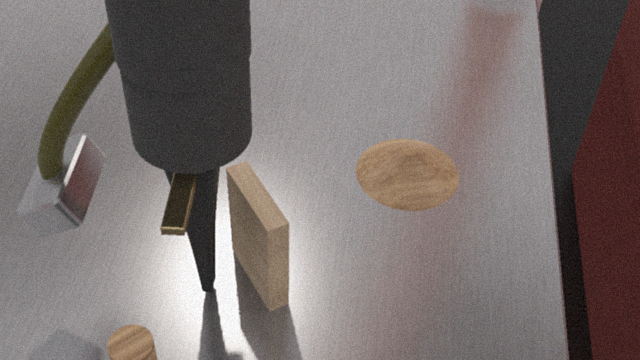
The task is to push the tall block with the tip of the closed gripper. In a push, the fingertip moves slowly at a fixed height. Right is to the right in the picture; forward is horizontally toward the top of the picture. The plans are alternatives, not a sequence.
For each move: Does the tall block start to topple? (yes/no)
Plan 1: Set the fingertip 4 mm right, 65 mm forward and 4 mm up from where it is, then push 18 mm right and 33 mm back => no
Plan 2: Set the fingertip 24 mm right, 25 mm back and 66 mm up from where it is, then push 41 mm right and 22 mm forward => yes
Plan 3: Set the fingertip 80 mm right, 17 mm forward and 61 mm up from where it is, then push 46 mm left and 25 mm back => yes
